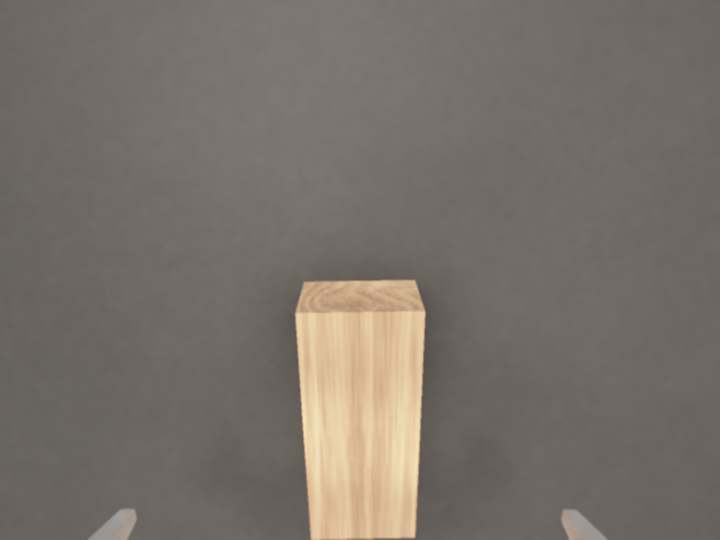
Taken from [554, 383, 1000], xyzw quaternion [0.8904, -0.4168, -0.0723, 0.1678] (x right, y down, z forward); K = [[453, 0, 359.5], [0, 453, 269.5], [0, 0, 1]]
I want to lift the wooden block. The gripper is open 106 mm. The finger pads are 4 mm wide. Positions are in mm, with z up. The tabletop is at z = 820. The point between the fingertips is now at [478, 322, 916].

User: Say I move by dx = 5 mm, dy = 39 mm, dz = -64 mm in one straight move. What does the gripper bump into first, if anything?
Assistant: Nothing

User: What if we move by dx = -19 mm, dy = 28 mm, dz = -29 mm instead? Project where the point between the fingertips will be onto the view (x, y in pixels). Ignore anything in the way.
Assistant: [241, 423]

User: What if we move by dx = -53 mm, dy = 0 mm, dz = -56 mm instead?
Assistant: [266, 468]

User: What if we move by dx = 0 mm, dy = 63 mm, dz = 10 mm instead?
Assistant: [98, 405]

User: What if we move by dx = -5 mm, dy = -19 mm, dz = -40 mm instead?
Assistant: [385, 448]

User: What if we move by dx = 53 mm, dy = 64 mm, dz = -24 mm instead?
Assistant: [281, 166]

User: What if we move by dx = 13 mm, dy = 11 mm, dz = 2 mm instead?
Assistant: [350, 464]

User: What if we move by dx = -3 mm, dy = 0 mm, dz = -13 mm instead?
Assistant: [344, 480]

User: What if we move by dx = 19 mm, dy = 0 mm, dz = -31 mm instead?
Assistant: [391, 388]
